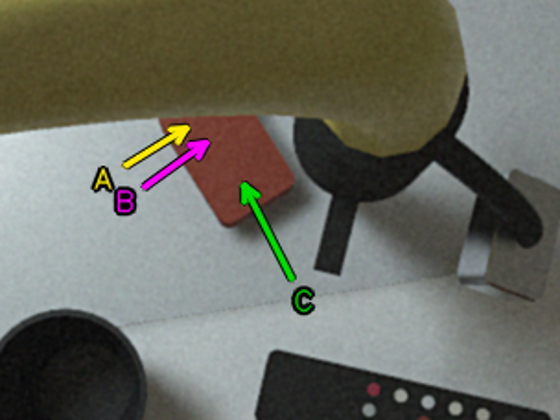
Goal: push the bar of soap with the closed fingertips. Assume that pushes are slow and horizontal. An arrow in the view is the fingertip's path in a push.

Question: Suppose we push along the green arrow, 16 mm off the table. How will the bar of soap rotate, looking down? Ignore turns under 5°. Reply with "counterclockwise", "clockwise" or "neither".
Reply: neither
